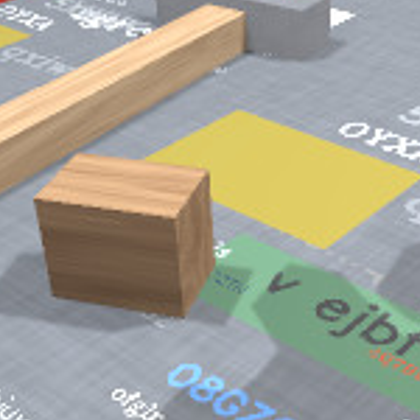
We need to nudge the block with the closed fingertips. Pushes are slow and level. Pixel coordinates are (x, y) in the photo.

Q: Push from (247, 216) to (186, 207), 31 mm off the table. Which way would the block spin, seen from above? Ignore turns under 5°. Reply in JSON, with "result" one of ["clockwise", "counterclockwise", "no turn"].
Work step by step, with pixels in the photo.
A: In the photo, it goes mostly left.
The center of mass is at (129, 233). Projected to the push's height, it's at (125, 201).
The push's line passes through the center of mass.
Pushing left, through the center of mass, slides it with almost no turn.
Answer: {"result": "no turn"}
